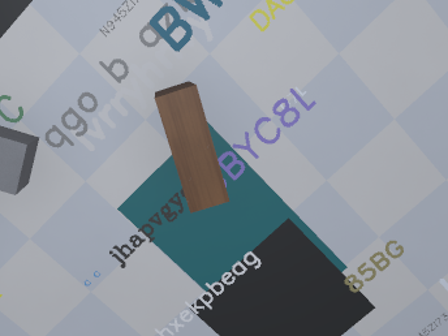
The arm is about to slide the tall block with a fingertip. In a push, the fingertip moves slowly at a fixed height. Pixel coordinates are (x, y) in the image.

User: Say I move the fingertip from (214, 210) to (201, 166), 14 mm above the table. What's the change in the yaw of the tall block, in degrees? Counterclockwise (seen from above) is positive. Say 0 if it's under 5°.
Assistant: 0
